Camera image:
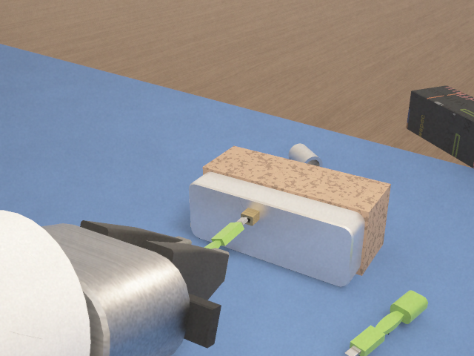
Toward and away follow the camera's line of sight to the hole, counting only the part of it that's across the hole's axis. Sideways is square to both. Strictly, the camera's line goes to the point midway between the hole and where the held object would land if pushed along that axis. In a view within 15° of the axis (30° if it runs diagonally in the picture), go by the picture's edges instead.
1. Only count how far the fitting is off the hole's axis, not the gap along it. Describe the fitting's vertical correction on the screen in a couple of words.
Move it down
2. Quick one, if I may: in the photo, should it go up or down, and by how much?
Down, 1 mm
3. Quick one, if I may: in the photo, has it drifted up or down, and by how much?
Up, 1 mm
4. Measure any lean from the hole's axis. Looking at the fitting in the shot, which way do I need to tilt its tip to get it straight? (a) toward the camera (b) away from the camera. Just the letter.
b
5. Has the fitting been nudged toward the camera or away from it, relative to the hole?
Toward it
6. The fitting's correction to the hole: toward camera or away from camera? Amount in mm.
Away from camera, 11 mm.
